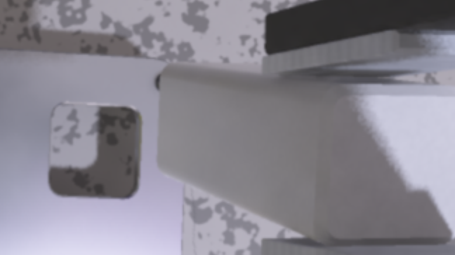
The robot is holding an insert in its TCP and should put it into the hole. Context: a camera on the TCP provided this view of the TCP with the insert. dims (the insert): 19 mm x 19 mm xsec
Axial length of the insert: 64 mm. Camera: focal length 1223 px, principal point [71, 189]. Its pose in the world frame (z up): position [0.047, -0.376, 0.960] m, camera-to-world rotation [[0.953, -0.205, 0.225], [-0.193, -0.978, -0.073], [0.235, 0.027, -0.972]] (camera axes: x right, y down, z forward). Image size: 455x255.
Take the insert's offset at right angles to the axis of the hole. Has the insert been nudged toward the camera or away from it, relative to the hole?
Away from it
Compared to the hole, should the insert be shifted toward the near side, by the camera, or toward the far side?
Toward the near side, 3.7 mm.
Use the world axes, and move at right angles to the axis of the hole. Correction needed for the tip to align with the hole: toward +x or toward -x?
-x
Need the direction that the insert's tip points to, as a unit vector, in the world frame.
[0.03, 0.11, -0.99]
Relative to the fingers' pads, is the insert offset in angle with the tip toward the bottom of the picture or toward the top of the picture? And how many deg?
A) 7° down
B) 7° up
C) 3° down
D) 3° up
B
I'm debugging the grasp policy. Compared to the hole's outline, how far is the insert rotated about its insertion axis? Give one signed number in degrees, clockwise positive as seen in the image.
-2°
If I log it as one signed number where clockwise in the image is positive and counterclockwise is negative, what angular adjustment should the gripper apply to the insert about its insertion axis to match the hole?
2°
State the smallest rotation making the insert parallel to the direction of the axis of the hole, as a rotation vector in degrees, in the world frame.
[-6, 2, 0]
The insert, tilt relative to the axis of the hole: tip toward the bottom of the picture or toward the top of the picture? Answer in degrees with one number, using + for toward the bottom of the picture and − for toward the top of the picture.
-7
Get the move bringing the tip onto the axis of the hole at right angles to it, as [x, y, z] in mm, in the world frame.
[-4.4, -4.2, 0.0]
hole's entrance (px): [95, 150]
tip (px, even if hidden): [211, 119]
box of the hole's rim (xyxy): [48, 102, 141, 198]
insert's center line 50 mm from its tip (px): [345, 154]
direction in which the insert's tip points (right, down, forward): [-0.23, -0.14, 0.96]
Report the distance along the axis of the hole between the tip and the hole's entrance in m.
Can't tell exactly when looking along the axis: roughly 0.0520 to 0.0790 m. A side view would help.
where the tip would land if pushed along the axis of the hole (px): [111, 128]
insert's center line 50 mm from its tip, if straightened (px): [348, 108]
